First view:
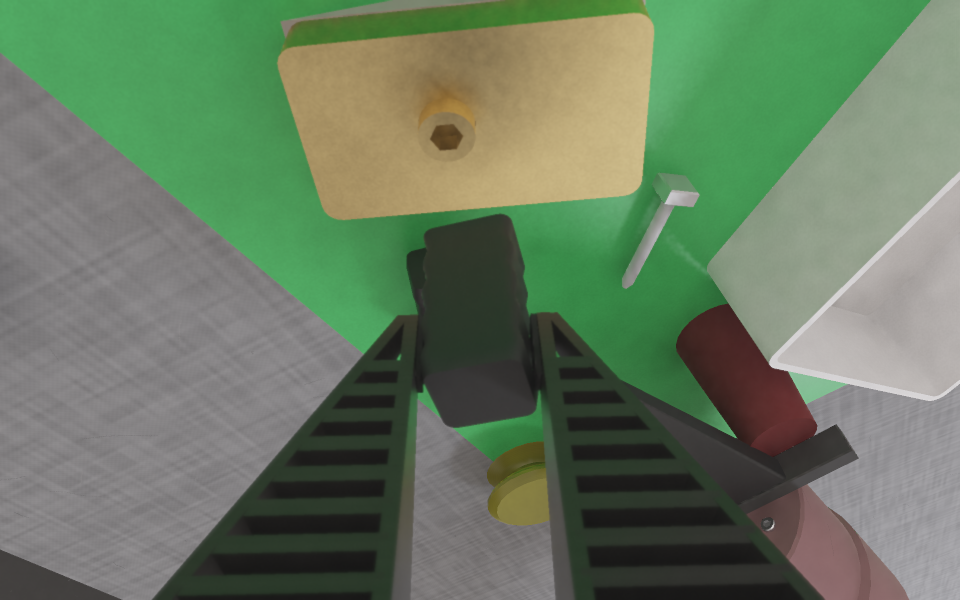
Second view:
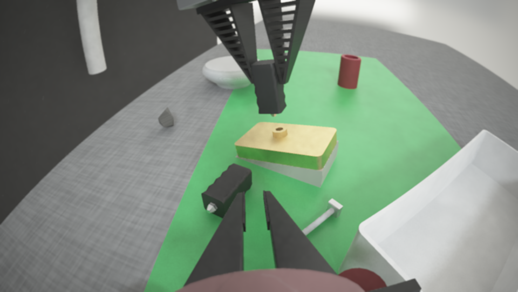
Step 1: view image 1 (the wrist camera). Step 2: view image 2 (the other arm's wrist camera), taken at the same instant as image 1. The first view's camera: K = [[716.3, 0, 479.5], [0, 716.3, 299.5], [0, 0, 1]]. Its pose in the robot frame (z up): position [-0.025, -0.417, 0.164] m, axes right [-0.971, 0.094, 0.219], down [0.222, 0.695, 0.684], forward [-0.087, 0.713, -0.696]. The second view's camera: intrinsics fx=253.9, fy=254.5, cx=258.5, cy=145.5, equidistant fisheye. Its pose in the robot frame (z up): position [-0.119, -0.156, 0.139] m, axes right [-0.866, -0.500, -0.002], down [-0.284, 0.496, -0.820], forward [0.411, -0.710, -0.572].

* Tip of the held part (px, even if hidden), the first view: (474, 235)
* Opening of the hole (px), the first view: (446, 137)
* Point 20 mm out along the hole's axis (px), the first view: (445, 191)
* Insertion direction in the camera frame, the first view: [-0.02, -0.72, 0.70]
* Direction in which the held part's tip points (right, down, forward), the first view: [-0.03, -0.71, 0.70]
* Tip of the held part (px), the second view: (273, 115)
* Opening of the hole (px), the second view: (279, 129)
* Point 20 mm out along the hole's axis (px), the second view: (275, 107)
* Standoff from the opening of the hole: 18.8 mm
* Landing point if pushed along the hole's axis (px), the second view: (277, 136)
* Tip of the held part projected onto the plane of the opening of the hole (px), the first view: (473, 184)
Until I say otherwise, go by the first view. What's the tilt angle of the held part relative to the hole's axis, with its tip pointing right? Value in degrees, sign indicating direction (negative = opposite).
-1
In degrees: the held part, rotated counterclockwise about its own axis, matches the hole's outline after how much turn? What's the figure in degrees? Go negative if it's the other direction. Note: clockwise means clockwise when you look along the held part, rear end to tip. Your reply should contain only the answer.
-9
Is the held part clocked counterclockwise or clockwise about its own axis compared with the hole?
Counterclockwise
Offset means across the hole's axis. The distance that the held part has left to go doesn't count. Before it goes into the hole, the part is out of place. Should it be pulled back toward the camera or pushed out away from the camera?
Pulled back
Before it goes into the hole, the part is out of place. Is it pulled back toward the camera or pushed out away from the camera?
Pushed out
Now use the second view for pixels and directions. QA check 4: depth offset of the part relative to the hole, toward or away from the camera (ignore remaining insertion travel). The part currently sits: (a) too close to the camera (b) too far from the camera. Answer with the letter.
a
